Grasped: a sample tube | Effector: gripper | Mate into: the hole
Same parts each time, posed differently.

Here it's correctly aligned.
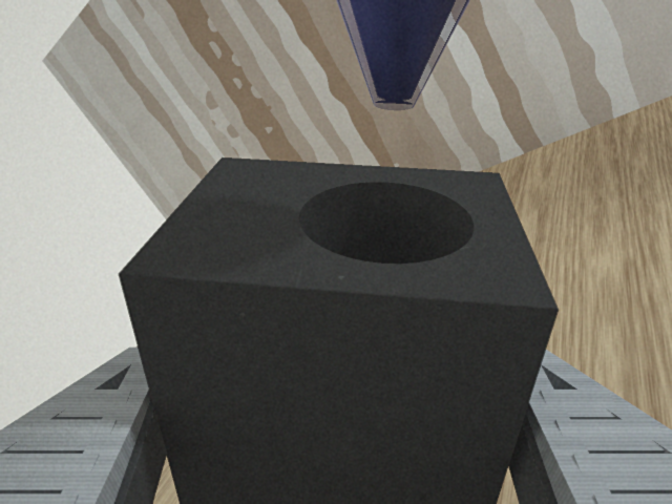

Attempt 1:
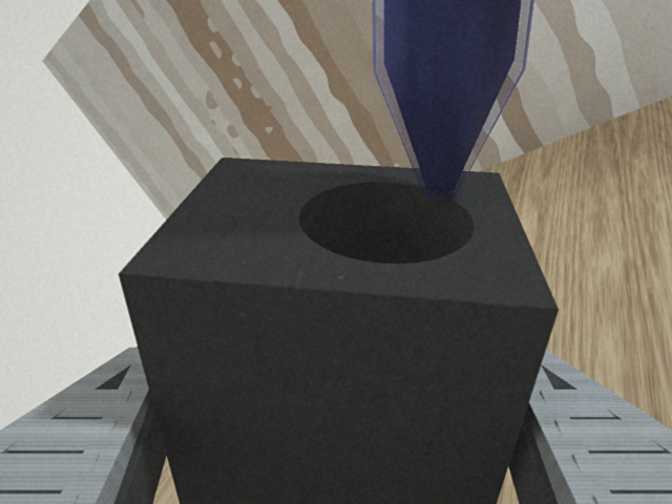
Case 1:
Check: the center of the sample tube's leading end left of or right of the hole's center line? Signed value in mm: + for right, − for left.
6

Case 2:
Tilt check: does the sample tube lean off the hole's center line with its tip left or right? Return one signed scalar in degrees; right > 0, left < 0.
4.0

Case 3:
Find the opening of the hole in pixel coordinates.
(385, 216)

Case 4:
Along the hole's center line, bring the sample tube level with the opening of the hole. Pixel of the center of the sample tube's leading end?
(439, 196)

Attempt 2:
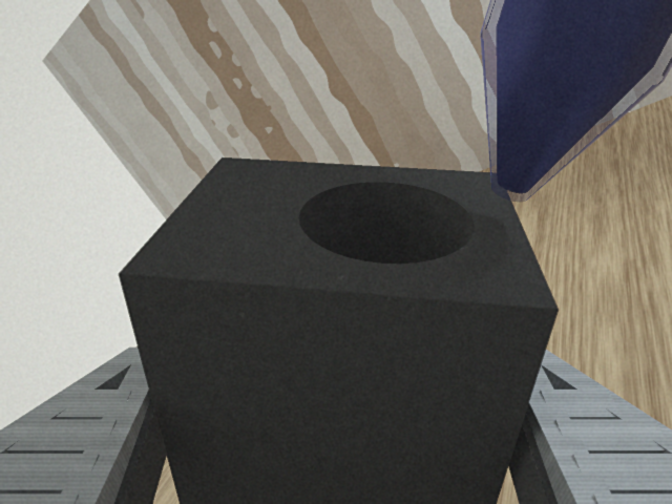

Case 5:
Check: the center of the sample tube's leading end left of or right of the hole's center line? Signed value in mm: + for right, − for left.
12

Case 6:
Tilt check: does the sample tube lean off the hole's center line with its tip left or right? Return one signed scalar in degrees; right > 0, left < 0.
-9.0

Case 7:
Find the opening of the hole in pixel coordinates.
(385, 216)

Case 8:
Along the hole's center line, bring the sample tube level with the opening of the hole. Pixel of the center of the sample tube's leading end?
(503, 221)
